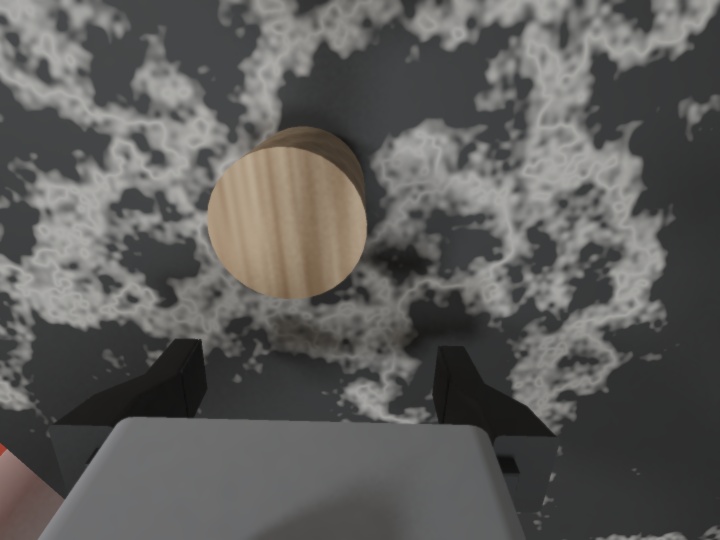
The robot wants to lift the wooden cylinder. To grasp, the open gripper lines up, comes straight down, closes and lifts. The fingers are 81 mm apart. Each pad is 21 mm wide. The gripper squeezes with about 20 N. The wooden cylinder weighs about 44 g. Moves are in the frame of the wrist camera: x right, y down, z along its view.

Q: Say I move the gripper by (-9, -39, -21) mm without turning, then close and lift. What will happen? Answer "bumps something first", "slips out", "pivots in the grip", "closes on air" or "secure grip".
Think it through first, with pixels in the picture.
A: Open fingertips: (152, 251) and (417, 259)
Their height above the table: 38 mm
Way in: clear.
The fingers overlap it by 10 mm from their tips.
Width at the pads: 43 mm
Once gripped, the pads press on it head-on.
Weight: about 44 g
Center of mass: (298, 204), 12 mm horizontally from the middle of where it's gripped
The pads can hold that.
Answer: secure grip

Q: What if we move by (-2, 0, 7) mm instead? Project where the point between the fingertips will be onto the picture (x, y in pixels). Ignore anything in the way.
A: (317, 362)
